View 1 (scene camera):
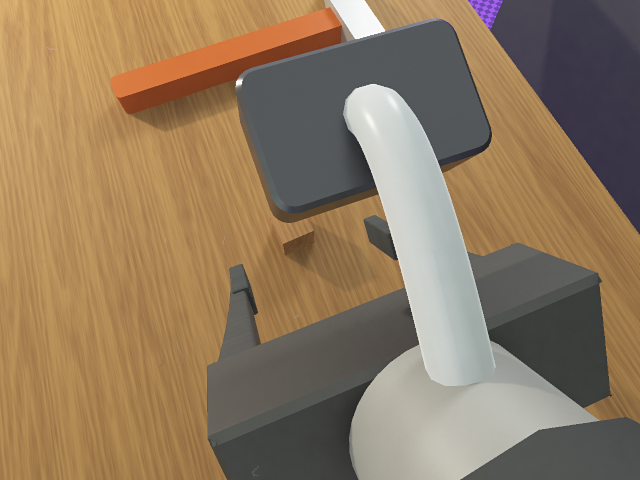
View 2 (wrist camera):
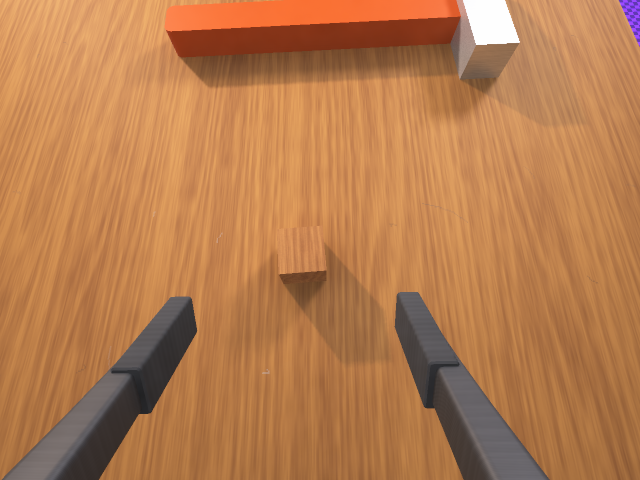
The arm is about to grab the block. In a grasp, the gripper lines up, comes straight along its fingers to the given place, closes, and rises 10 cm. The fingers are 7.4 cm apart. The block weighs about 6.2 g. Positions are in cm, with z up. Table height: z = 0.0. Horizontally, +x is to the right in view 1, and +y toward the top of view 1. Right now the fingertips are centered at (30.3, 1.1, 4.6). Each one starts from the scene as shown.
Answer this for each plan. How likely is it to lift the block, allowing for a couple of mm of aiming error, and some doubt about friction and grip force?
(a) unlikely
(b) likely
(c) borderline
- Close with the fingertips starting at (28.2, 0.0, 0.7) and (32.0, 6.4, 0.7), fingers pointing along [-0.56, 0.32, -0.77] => a
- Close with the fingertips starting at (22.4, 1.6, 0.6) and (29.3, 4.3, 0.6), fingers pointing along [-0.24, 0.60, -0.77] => a
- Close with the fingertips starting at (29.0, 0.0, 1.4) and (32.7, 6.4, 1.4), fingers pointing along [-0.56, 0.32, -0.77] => a
